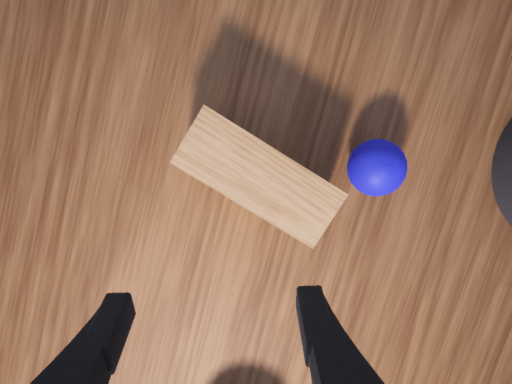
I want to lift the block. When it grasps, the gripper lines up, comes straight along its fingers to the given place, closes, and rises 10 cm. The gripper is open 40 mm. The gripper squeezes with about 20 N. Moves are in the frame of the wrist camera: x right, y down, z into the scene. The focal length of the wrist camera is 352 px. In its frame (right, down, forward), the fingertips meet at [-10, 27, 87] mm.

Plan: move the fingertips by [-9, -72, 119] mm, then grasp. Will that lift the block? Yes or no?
No

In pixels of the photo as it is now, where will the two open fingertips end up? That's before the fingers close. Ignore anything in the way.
[189, 115] and [257, 113]
